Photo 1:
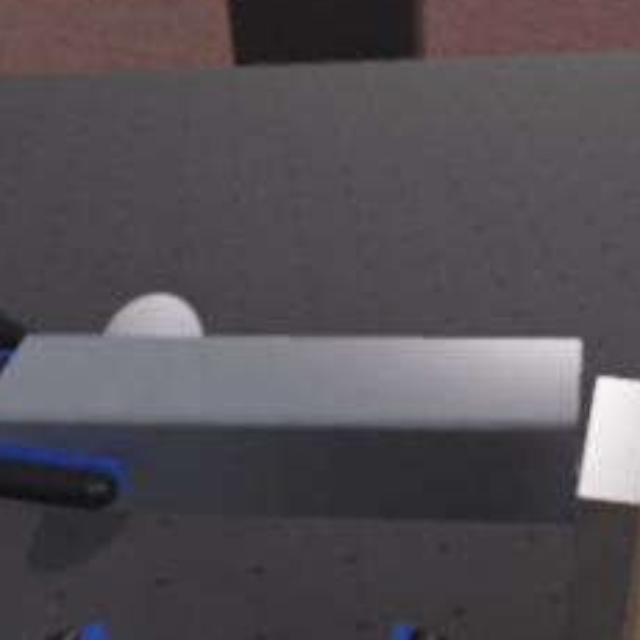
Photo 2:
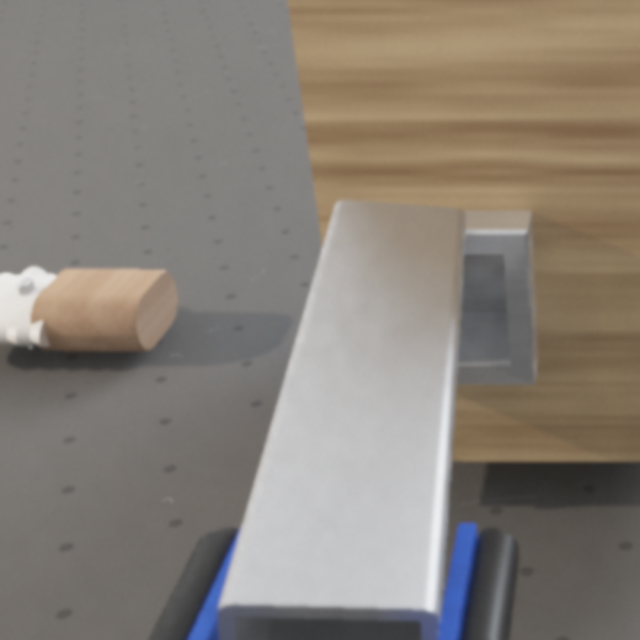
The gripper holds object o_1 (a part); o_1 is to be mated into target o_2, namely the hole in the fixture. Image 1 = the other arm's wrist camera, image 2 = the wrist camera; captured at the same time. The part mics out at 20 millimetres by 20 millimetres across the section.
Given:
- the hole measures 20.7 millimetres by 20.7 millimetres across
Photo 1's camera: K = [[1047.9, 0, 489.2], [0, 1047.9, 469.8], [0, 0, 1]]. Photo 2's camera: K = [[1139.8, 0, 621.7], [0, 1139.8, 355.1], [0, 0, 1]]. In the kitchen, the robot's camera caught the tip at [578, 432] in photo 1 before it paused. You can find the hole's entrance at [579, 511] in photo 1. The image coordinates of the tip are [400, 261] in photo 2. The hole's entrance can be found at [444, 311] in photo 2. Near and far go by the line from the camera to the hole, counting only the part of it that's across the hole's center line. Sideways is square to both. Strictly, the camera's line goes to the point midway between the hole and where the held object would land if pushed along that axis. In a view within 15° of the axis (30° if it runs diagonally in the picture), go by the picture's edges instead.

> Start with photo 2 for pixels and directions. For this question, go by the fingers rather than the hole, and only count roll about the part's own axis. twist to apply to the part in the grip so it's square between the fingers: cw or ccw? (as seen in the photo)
ccw
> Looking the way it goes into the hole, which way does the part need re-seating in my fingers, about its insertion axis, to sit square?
Counterclockwise
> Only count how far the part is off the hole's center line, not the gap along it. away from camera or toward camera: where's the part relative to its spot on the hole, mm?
toward camera, 7 mm
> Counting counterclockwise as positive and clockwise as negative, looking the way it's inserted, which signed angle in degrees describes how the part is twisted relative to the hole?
-7°
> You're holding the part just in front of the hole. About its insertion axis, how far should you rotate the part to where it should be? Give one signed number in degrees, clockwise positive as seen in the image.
-7°
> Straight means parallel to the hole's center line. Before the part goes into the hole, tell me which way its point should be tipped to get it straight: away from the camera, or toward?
Away
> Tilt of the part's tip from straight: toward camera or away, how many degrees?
Toward, 2°
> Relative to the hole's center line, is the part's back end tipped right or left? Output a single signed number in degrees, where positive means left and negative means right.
-6
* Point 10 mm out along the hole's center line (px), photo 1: [512, 502]
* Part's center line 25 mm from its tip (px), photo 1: [409, 429]
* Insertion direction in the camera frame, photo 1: [0.98, 0.12, -0.12]
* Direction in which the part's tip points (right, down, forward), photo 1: [1.00, 0.02, -0.10]
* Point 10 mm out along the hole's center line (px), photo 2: [435, 341]
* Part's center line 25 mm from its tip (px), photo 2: [386, 346]
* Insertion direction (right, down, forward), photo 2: [0.00, -0.49, 0.87]
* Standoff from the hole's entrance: 2 mm
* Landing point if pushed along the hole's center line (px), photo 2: [401, 257]
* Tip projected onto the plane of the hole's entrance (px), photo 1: [588, 433]
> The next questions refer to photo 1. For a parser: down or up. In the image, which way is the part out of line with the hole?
up
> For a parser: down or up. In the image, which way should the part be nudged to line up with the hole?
down
